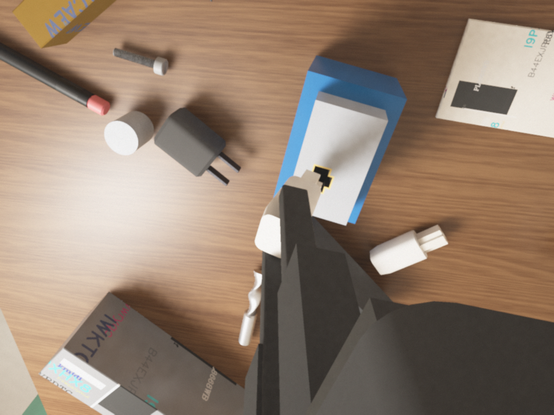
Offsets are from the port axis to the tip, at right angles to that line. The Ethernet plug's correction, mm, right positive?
4 mm
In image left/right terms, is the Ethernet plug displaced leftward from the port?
Yes
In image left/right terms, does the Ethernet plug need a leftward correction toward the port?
No
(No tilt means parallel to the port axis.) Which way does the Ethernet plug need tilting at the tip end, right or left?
Left
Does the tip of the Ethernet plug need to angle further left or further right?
Further left
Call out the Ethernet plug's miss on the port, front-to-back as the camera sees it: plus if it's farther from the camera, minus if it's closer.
-1 mm
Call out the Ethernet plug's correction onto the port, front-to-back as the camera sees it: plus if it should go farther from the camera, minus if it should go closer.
+1 mm
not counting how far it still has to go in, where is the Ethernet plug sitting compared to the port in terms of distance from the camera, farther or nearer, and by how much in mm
nearer, 1 mm
